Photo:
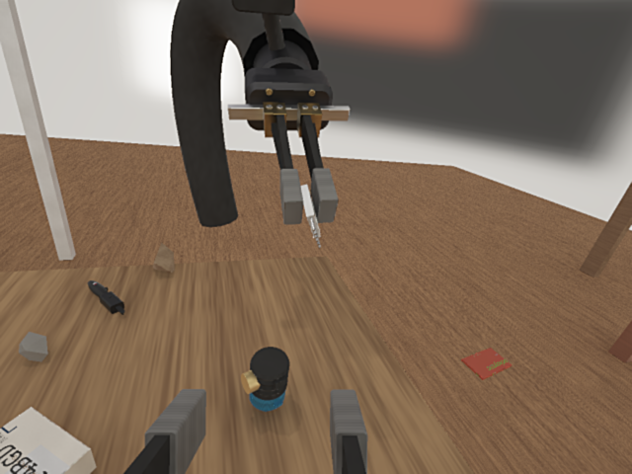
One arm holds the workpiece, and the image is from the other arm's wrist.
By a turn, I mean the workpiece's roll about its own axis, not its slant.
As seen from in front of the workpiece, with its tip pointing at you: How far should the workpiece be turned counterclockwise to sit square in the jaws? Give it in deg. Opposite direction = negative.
-17

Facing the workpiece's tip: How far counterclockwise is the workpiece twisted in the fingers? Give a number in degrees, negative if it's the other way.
17

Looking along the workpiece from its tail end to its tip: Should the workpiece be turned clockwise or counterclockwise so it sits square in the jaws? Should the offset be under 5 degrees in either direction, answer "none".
counterclockwise

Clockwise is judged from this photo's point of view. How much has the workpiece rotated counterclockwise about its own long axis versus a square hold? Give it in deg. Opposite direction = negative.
17
